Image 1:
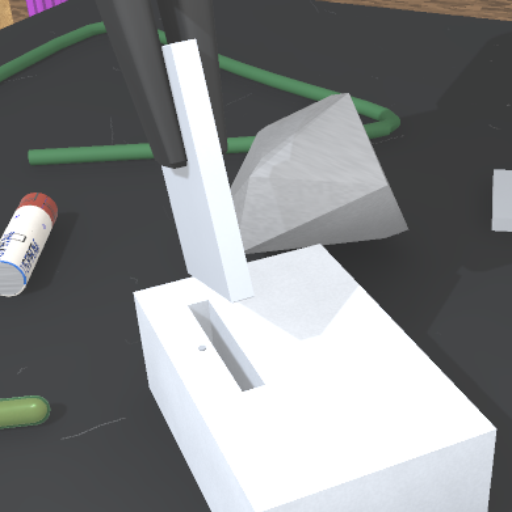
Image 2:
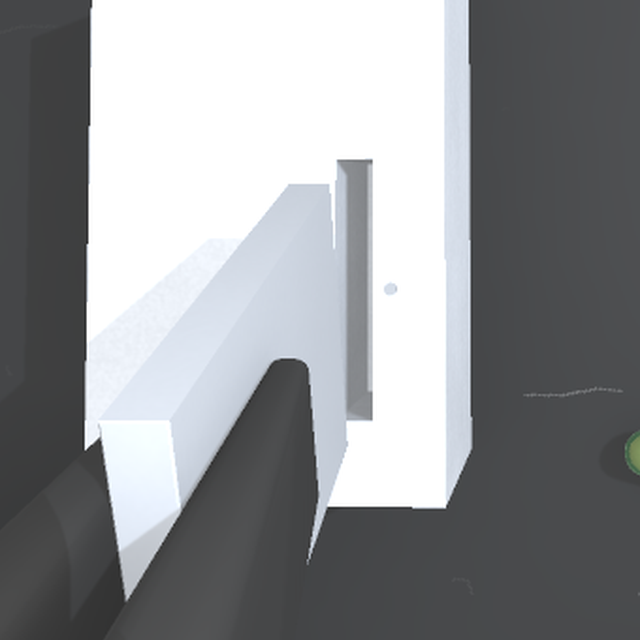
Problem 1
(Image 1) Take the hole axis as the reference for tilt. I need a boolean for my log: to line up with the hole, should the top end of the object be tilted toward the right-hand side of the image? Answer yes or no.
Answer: yes

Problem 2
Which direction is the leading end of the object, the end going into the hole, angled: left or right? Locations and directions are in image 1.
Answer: right

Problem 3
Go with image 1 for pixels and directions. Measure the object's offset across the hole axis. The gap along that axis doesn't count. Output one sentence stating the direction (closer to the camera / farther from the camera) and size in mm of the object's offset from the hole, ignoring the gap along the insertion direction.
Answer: The object is 2.8 mm farther from the camera.

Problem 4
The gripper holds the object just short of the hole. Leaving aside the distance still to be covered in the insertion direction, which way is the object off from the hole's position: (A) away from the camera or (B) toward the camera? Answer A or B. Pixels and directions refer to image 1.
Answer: A

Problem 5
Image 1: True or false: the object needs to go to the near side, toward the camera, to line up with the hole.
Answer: True

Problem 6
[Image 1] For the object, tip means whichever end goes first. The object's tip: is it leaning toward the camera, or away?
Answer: toward

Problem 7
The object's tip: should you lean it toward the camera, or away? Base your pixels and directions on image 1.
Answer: away

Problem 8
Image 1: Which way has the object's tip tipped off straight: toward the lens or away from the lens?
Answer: Toward the lens, by 18°.
